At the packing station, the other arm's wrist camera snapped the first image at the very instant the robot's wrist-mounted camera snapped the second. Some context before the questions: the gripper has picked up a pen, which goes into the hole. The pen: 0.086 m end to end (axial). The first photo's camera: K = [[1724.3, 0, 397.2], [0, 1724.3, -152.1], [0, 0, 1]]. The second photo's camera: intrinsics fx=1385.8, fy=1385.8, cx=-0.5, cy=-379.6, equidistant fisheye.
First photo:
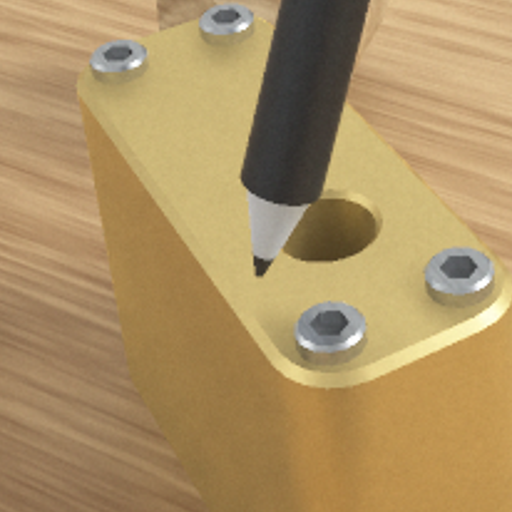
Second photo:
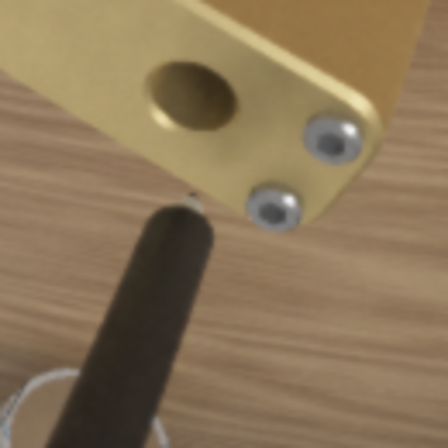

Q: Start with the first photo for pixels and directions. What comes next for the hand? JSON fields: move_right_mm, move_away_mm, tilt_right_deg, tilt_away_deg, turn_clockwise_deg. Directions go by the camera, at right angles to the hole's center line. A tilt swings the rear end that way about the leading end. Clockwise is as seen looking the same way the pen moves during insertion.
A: {"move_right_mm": 6.9, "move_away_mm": 9.4, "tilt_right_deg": -18, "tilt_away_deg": -7, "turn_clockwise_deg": 0}
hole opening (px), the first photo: (325, 224)
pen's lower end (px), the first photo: (259, 275)
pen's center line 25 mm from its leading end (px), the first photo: (317, 31)
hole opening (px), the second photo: (191, 100)
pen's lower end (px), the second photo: (193, 195)
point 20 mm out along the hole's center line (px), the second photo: (123, 224)
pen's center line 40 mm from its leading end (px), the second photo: (115, 397)
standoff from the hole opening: 0.28 cm
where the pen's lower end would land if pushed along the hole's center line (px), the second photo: (201, 179)
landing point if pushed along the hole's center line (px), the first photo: (262, 298)
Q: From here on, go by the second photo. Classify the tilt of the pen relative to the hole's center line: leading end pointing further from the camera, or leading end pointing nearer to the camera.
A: further
